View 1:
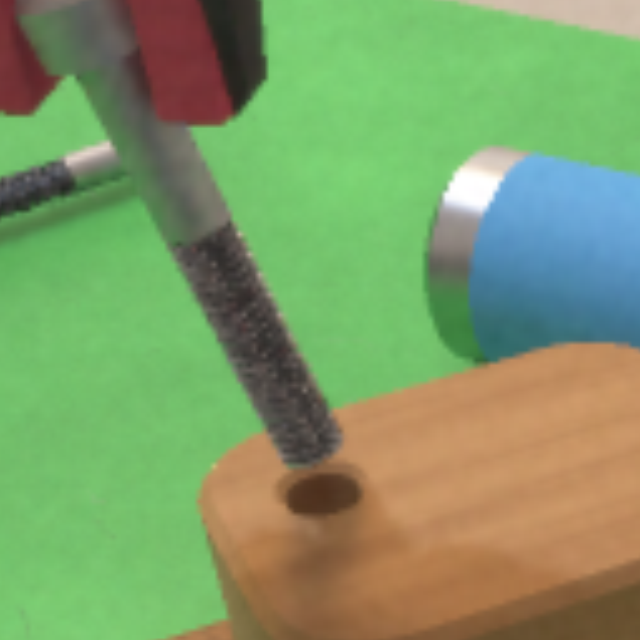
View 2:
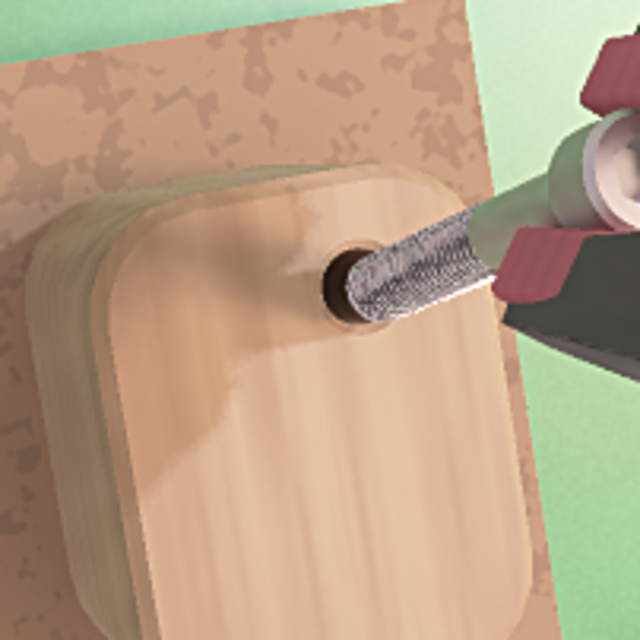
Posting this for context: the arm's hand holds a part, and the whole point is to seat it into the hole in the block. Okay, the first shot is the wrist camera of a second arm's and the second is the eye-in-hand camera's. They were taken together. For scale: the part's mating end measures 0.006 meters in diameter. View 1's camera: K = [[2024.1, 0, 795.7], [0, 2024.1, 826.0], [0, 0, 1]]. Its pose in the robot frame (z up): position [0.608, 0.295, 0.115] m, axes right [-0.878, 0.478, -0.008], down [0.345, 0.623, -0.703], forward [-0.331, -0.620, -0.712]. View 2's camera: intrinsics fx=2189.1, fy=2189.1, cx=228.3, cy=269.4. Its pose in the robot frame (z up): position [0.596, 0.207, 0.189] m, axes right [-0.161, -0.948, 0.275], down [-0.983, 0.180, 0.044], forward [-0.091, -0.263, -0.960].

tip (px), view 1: [314, 450]
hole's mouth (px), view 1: [322, 487]
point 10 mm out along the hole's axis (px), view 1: [301, 390]
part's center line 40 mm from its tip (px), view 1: [82, 6]
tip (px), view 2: [376, 289]
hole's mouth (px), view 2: [361, 287]
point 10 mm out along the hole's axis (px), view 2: [401, 293]
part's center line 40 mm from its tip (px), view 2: [628, 179]
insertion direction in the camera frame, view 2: [-0.28, -0.04, 0.96]
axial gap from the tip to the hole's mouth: 3.9 mm
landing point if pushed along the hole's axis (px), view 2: [361, 287]
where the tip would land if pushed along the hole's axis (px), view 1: [322, 487]
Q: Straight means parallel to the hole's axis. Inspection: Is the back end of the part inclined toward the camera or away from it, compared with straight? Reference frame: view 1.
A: The back end is inclined 6° away from the camera.
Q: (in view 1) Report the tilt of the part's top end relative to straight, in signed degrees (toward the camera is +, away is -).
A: -6°
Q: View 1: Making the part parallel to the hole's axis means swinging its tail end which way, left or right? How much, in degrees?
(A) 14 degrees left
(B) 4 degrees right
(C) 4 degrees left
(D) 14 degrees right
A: D
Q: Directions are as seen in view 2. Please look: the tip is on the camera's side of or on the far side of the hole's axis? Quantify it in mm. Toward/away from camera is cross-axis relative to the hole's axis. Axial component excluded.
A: 0.0 mm
